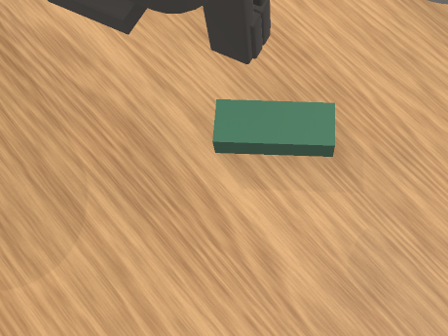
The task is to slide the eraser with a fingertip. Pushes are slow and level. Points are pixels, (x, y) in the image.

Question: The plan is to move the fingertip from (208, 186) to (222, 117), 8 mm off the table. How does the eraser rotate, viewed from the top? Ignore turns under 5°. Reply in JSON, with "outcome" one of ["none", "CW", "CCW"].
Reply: {"outcome": "CW"}
